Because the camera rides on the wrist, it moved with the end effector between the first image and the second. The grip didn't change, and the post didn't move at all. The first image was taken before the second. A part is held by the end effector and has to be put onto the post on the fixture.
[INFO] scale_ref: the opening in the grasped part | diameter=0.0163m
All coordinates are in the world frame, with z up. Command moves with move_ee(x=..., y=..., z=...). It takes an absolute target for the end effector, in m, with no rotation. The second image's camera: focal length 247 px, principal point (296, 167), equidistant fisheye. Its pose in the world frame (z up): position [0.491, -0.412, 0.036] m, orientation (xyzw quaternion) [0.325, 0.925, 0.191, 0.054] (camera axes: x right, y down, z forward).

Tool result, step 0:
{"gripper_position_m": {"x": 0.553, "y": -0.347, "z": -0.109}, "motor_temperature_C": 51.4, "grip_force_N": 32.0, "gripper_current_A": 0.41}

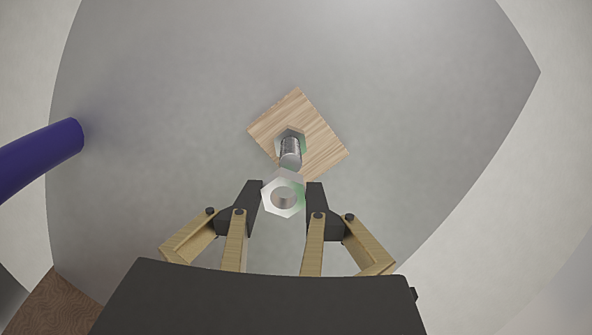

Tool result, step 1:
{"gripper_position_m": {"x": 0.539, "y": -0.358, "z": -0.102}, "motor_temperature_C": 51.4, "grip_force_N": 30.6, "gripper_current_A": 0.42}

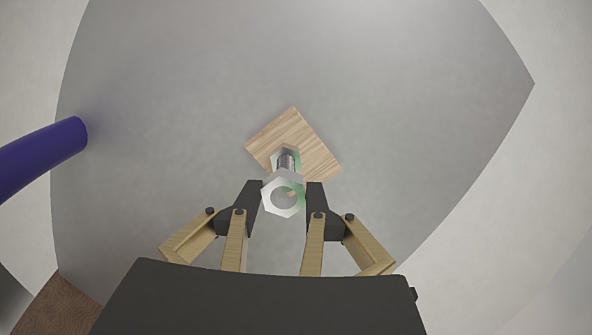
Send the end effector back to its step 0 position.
move_ee(x=0.553, y=-0.347, z=-0.109)
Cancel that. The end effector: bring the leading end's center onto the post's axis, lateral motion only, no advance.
move_ee(x=0.543, y=-0.354, z=-0.102)
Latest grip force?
30.6 N
